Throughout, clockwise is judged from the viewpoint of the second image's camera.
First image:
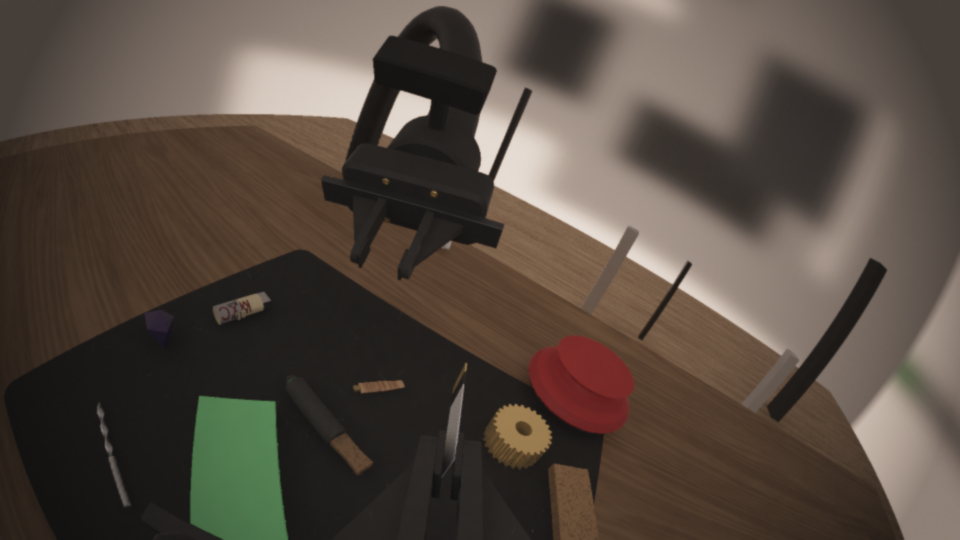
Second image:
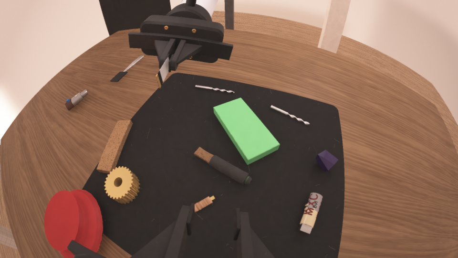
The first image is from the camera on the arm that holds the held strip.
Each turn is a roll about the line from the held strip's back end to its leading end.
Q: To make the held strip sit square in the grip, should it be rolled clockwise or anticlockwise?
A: Clockwise
